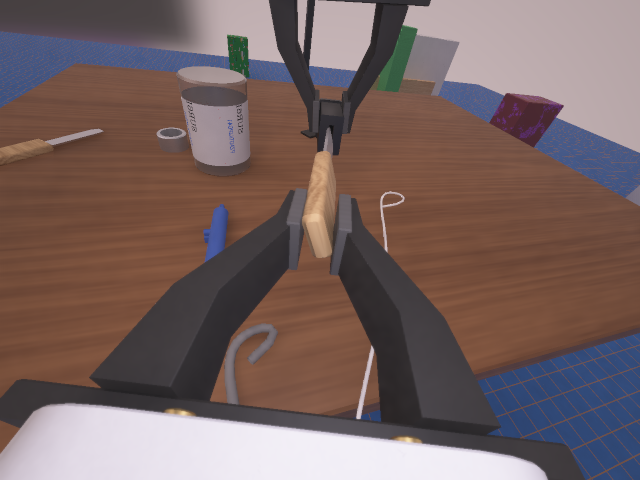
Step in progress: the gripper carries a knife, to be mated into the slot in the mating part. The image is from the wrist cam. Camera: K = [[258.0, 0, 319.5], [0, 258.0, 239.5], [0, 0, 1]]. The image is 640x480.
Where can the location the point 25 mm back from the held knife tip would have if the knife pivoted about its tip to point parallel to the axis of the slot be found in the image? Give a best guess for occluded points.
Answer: (332, 148)
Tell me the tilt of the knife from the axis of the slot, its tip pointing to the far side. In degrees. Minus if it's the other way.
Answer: 1
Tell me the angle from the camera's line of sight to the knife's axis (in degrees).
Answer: 19
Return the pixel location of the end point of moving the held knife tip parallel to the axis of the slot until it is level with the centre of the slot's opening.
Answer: (330, 133)
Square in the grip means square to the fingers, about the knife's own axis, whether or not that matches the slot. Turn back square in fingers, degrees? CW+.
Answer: +18°
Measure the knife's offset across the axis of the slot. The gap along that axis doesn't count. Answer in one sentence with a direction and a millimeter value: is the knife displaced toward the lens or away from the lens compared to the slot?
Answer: It is displaced 2.0 mm toward the lens.
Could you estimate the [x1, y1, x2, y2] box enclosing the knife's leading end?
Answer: [328, 127, 332, 141]
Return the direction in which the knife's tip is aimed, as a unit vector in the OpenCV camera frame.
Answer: [0.08, -0.65, 0.75]
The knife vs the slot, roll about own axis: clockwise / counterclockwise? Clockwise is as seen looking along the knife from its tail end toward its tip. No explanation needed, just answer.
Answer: Counterclockwise
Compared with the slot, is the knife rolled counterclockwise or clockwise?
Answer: Counterclockwise
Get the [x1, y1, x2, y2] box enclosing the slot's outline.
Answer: [327, 125, 333, 146]
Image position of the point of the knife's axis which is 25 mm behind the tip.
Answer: (328, 147)
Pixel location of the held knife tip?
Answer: (330, 134)
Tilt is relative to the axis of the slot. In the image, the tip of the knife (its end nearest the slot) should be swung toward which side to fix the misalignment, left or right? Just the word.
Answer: left
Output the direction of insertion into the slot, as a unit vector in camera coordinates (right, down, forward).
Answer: [-0.01, -0.66, 0.75]
